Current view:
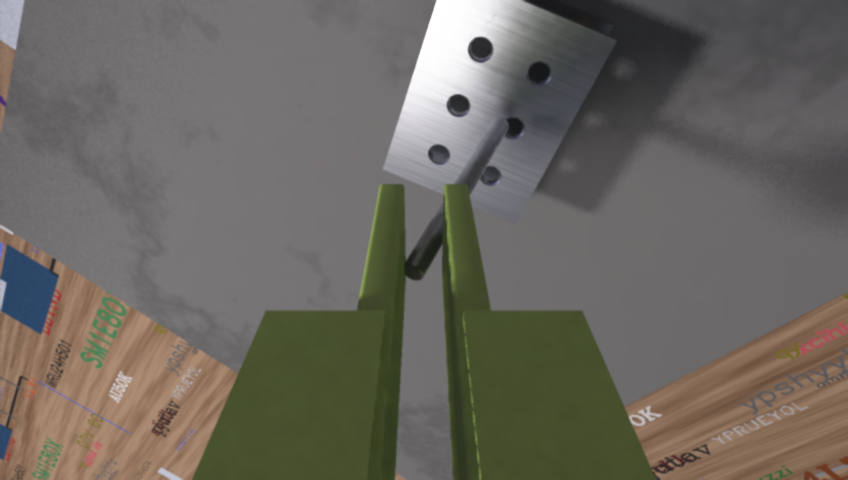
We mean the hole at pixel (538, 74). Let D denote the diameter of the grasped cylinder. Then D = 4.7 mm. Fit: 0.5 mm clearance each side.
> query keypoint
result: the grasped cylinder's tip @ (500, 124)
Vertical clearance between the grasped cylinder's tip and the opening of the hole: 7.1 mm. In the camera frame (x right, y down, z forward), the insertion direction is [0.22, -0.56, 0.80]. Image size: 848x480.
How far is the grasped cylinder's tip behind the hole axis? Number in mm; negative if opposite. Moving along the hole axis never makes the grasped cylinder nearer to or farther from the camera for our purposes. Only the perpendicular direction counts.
12.4
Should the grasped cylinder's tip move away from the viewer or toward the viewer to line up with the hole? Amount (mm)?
12.4 mm toward
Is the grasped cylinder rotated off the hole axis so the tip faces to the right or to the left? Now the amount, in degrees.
10 deg right
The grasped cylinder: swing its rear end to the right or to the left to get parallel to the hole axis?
right
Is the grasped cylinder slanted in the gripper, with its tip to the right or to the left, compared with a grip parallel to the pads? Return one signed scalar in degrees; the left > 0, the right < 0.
-24
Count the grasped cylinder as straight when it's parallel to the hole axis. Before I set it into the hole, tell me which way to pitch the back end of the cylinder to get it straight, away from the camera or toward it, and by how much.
Toward the camera by 13°
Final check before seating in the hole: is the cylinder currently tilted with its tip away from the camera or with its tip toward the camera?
It is tilted with its tip 13° toward the camera.
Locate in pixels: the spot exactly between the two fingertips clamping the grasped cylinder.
(423, 231)
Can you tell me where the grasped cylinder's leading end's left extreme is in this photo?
(492, 121)
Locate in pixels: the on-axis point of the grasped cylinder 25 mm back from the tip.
(466, 182)
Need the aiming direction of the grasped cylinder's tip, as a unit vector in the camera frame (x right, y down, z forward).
[0.41, -0.68, 0.61]
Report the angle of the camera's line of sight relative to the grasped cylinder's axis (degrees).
38
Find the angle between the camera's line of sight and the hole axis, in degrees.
18
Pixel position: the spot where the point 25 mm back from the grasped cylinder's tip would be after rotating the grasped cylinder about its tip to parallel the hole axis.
(488, 167)
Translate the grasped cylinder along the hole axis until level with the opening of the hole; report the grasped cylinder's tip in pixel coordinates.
(503, 114)
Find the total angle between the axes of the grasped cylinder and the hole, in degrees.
17
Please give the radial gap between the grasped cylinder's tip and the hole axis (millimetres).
14.1
